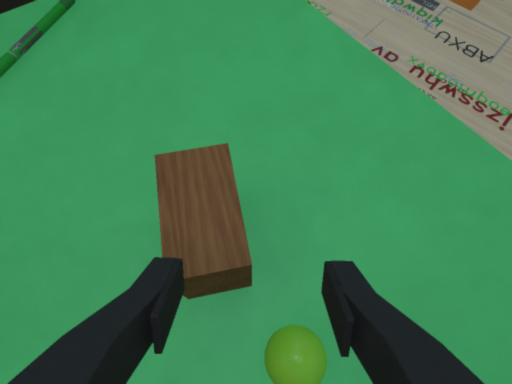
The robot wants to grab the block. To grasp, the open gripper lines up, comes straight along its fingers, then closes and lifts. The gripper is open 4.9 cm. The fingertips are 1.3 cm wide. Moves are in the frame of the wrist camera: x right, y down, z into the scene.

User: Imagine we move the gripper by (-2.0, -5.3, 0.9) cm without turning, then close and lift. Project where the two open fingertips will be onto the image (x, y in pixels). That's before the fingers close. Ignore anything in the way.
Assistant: (137, 129) and (265, 132)

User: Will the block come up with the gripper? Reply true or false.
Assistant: false
